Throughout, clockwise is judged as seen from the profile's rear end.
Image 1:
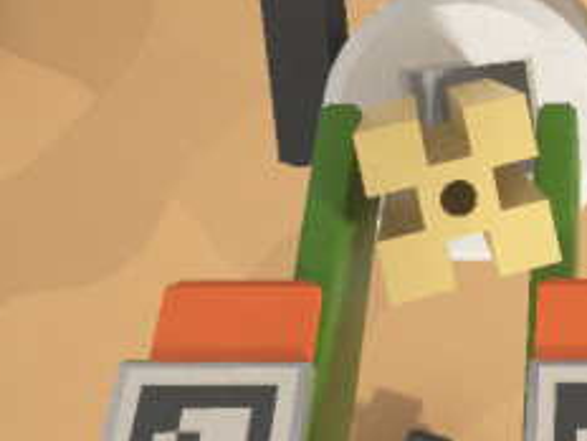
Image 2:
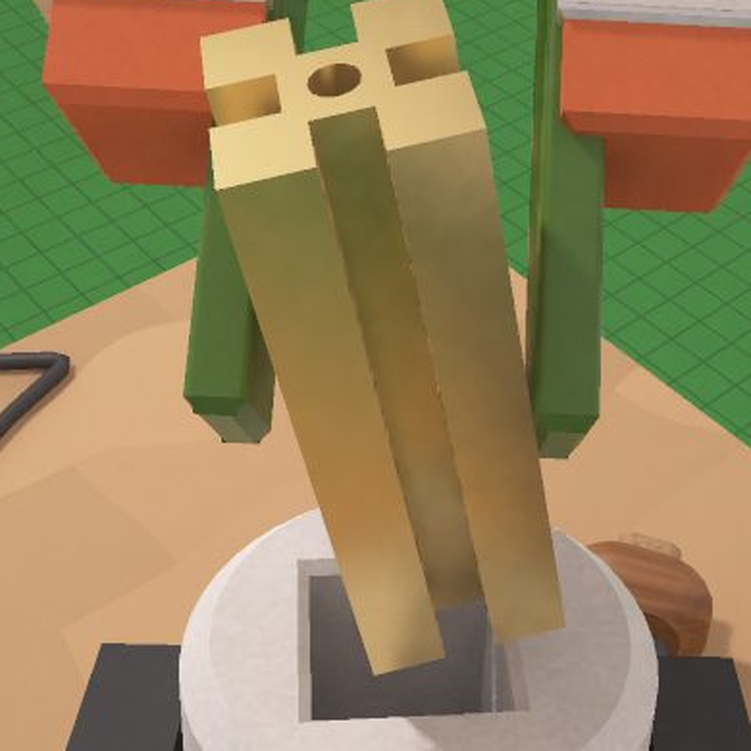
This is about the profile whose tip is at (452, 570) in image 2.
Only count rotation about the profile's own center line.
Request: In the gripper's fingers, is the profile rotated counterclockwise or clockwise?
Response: Counterclockwise
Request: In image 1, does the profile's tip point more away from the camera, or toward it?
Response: Away
